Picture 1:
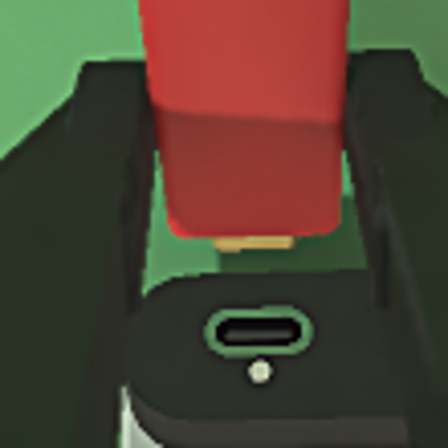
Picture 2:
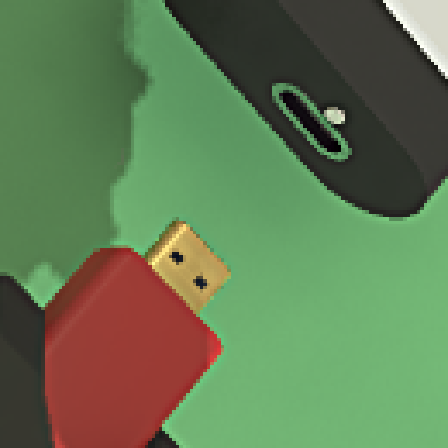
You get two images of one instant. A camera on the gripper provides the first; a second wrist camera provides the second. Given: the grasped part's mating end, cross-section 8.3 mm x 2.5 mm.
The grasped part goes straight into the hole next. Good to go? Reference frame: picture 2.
Yes. It's lined up and straight, so push it straight in.
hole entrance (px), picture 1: (258, 331)
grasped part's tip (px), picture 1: (254, 238)
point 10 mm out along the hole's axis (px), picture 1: (256, 284)
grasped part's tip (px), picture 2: (203, 246)
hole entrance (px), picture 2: (310, 121)
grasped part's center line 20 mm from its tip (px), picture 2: (77, 394)
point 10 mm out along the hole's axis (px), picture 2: (253, 188)
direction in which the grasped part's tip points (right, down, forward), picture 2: [0.65, -0.72, 0.24]
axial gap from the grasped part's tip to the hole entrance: 18.4 mm
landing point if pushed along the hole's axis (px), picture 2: (310, 121)
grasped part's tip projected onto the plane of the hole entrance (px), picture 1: (258, 330)
